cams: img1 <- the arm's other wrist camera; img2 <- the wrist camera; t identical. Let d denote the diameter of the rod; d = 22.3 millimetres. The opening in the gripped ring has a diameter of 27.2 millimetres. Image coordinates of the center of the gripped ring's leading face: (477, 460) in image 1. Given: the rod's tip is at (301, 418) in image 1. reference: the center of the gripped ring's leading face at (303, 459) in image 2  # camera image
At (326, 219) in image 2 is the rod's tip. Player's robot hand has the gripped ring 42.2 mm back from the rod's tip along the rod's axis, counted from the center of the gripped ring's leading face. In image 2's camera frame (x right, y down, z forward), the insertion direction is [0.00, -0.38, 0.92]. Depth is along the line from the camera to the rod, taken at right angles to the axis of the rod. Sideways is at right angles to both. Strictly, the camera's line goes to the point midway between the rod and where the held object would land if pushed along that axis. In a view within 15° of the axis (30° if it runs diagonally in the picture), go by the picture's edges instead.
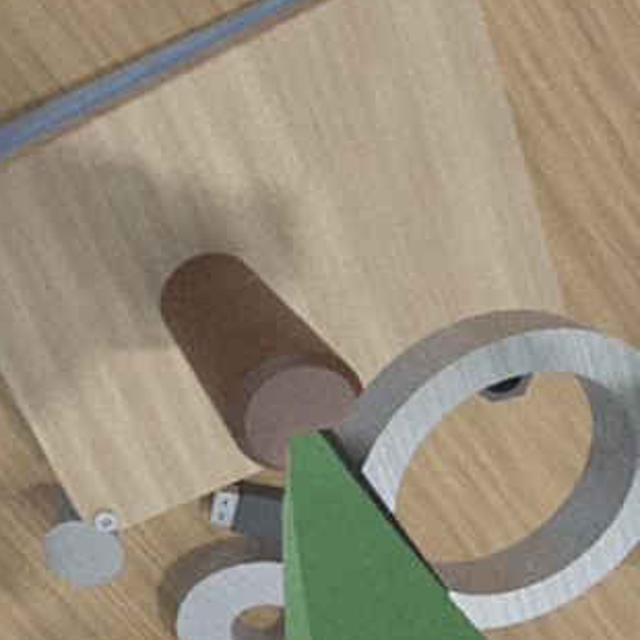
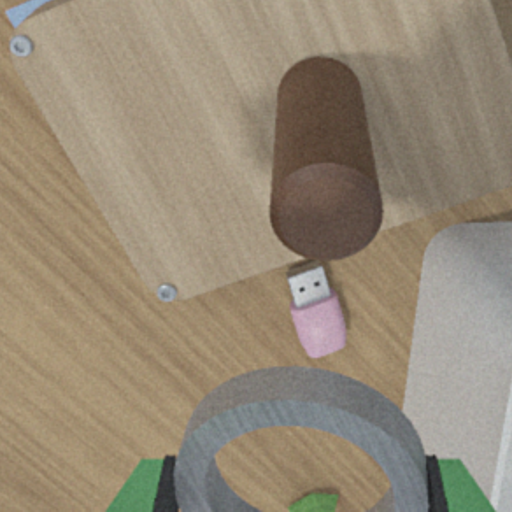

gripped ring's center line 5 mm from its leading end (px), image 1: (506, 482)
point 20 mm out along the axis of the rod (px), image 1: (349, 479)
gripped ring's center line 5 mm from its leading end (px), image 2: (299, 488)
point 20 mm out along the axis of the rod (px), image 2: (330, 283)
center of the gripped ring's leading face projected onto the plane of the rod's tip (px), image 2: (302, 283)
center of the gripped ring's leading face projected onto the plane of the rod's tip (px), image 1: (336, 329)
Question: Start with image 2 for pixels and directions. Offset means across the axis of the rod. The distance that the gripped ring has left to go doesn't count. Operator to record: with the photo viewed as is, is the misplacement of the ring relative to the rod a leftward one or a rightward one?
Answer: Leftward
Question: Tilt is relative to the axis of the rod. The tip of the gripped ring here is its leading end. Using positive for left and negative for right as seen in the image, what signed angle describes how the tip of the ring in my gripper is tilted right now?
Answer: -6.3°
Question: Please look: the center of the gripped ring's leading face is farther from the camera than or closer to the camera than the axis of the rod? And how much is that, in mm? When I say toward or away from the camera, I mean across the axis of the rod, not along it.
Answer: farther, 14.8 mm
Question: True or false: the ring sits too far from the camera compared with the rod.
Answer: True
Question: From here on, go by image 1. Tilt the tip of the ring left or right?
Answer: Right
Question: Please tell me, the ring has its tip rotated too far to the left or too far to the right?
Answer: Too far to the left.
